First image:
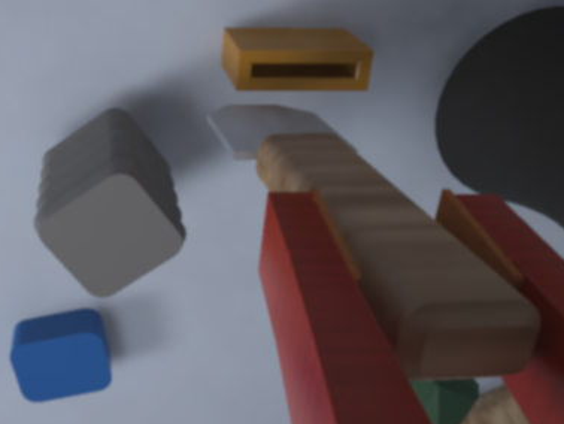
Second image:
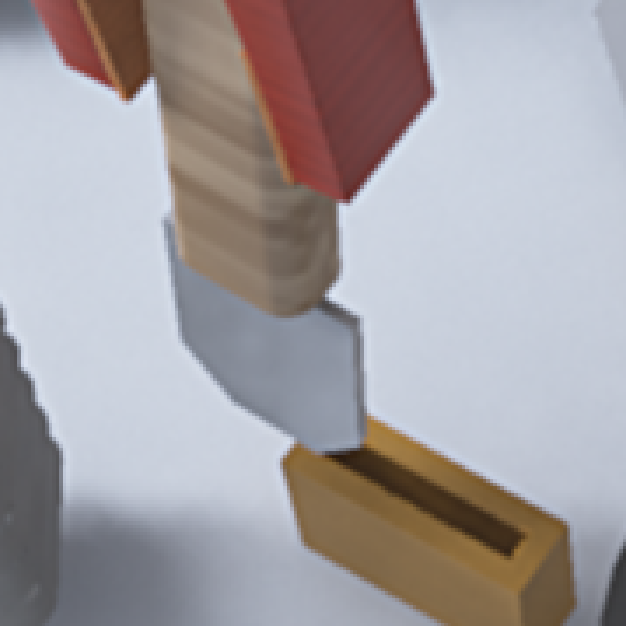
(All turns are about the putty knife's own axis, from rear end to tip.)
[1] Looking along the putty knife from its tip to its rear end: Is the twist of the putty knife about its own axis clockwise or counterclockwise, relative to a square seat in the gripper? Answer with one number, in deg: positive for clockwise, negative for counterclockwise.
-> -1
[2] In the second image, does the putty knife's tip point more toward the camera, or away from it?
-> Away
